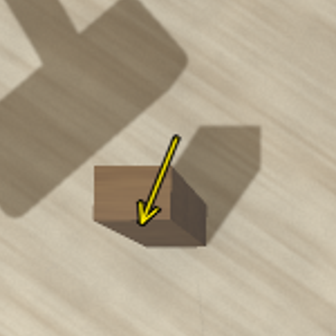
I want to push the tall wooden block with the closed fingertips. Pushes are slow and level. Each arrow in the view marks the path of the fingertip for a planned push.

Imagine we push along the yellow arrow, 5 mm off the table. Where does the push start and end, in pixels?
From [176, 138] to [142, 222]

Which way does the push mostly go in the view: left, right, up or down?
down

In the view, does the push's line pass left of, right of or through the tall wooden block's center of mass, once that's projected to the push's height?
Left of it

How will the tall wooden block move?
It slides, and turns counterclockwise by about 35° (seen from above).
